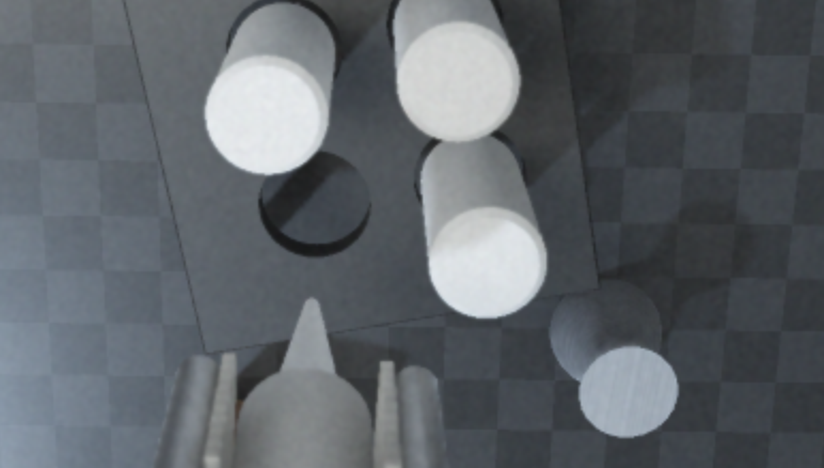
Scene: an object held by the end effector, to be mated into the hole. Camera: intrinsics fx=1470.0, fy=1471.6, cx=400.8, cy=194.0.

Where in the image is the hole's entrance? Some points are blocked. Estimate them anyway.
[314, 204]

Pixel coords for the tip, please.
[311, 304]

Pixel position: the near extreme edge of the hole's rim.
[321, 151]

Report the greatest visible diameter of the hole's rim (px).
112 px

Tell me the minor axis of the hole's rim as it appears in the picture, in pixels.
106 px

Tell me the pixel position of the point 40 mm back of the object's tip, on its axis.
[303, 449]

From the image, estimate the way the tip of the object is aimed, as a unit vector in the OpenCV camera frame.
[-0.04, -0.31, 0.95]

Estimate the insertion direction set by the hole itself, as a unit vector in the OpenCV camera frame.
[-0.02, -0.30, 0.95]

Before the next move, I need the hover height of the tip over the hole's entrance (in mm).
26.6 mm

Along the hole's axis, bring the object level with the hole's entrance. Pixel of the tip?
[319, 237]

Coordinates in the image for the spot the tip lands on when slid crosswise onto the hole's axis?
[306, 268]

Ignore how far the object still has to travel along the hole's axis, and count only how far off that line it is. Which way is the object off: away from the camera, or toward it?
away

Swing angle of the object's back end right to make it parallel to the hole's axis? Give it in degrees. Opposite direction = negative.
-1
